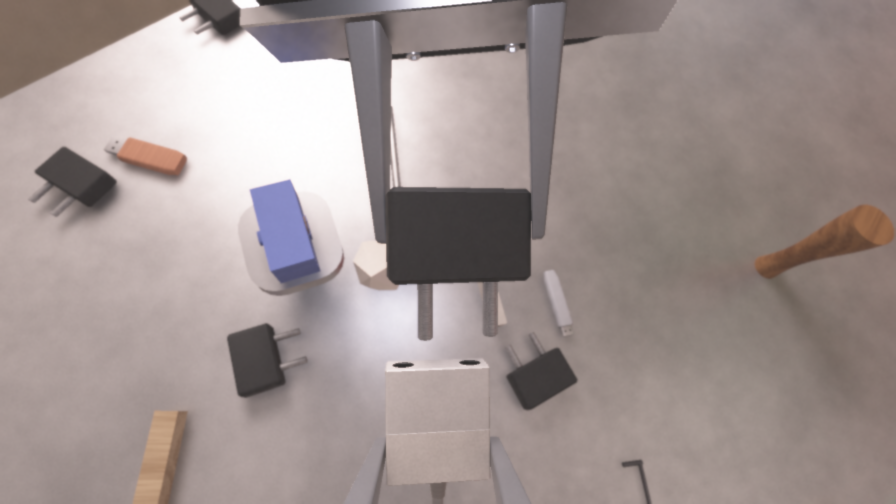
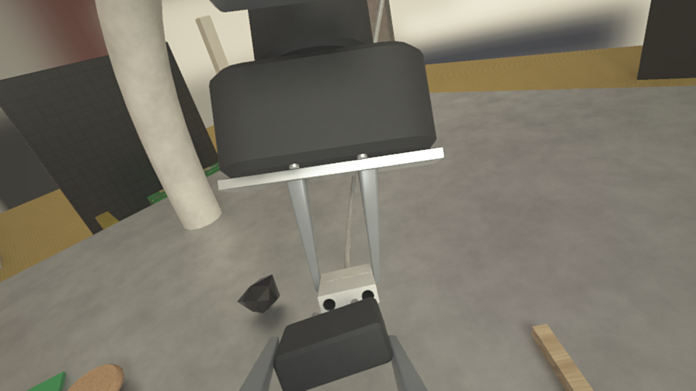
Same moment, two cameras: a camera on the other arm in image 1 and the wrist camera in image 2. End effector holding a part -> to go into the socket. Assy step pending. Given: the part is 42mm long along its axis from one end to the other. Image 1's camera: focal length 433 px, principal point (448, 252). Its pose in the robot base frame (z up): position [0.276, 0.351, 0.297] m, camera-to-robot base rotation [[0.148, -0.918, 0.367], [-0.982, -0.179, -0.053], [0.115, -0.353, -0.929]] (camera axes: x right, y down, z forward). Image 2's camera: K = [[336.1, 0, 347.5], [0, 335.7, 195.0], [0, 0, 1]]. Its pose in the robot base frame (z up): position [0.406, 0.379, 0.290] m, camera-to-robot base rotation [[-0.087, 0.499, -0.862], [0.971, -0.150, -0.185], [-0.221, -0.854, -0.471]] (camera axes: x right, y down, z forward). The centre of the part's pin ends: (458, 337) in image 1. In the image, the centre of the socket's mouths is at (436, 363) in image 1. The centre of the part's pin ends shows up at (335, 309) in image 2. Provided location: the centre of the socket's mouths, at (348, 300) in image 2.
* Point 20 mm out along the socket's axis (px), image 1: (436, 293)
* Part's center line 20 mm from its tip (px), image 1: (458, 267)
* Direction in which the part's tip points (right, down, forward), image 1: [0.01, 1.00, 0.05]
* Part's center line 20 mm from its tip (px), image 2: (334, 330)
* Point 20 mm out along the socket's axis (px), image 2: (349, 320)
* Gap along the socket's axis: 7.4 mm
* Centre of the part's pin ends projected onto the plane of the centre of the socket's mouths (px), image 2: (335, 302)
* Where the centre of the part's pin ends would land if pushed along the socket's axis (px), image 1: (458, 363)
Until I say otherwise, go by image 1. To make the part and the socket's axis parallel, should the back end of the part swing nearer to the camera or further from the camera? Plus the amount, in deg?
2.8° further
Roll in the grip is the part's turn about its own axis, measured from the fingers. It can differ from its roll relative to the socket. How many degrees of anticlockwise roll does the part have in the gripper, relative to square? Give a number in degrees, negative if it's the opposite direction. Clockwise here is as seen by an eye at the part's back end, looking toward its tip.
19.5
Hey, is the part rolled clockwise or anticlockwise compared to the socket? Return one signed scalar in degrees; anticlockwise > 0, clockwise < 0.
6.4
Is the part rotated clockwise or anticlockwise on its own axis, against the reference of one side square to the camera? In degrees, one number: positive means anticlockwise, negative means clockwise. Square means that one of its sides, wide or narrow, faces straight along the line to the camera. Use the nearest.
13.4
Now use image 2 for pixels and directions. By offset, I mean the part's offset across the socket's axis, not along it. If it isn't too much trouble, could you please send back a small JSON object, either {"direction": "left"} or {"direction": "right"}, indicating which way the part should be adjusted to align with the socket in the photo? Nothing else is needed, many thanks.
{"direction": "right"}
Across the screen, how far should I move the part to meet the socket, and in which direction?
6.2 mm to the right
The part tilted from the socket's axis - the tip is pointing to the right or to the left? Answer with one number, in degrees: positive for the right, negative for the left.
0.5
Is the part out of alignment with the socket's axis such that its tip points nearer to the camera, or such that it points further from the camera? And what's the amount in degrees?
2.8° further
